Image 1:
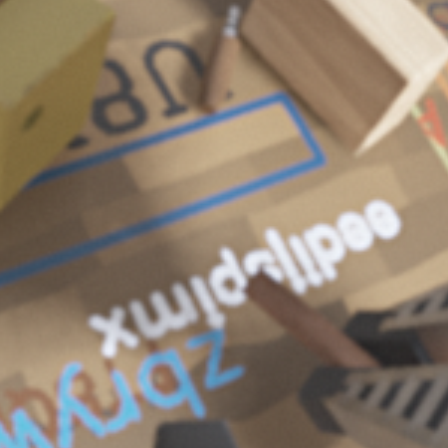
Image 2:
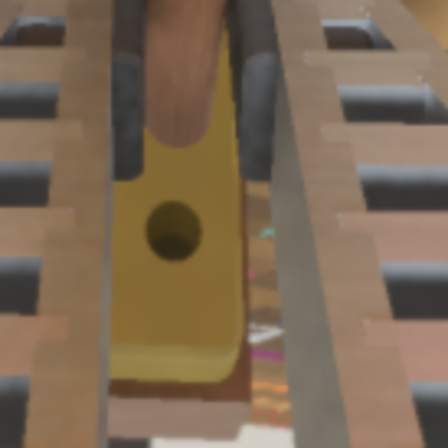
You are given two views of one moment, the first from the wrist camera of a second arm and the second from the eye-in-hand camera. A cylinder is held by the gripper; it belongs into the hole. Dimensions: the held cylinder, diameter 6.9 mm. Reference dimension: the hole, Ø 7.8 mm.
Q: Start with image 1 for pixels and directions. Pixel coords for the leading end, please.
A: [249, 277]
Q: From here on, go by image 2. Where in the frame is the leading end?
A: [177, 112]
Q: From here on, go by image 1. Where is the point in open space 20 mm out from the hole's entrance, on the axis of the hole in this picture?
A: [103, 174]
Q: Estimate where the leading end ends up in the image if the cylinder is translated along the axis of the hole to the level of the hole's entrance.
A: [36, 107]
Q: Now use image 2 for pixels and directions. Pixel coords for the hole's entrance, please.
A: [173, 230]
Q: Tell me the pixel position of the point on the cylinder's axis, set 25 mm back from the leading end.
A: [184, 11]
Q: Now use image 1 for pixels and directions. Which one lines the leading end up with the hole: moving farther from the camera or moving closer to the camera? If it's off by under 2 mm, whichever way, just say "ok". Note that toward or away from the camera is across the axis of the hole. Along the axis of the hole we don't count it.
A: farther
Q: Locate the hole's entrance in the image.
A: [32, 119]
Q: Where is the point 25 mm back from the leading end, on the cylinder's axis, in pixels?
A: [341, 355]
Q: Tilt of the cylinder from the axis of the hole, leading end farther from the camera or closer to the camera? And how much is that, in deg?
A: 0 deg
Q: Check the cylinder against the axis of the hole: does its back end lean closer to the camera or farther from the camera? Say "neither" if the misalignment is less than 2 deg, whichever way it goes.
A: neither
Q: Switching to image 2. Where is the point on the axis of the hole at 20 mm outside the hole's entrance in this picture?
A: [177, 187]
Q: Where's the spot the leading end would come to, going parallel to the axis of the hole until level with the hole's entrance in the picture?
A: [166, 258]
